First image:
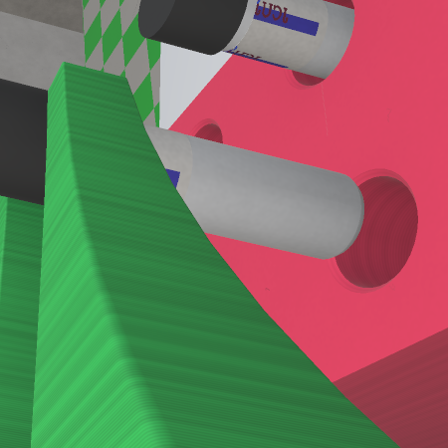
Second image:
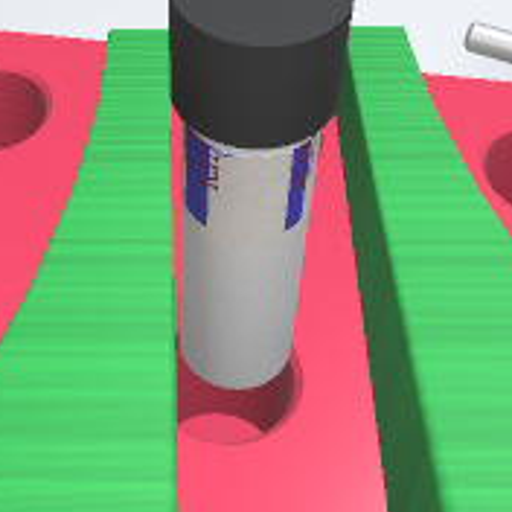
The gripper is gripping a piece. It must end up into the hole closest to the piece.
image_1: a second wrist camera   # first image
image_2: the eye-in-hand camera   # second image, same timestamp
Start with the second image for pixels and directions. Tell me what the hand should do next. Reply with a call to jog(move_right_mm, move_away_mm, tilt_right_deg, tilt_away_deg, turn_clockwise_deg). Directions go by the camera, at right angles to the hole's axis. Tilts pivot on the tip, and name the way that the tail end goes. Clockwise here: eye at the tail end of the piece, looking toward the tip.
jog(-0.8, -0.2, 0, 0, 0)
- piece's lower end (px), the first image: (335, 217)
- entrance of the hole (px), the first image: (367, 230)
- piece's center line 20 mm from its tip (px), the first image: (203, 186)
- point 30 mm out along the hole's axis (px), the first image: (170, 183)
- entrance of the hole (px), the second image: (224, 373)
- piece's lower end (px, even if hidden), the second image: (234, 345)
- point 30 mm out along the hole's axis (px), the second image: (235, 203)
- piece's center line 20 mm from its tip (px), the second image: (242, 232)
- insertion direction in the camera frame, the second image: [0.06, 0.70, 0.71]
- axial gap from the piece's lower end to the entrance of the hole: 5.7 mm
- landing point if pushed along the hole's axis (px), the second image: (232, 373)
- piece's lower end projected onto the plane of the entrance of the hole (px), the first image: (371, 226)

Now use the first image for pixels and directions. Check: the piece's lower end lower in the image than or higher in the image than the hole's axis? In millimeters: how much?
0.7 mm higher

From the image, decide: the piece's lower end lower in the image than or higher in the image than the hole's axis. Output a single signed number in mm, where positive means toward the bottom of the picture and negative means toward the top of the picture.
-0.7
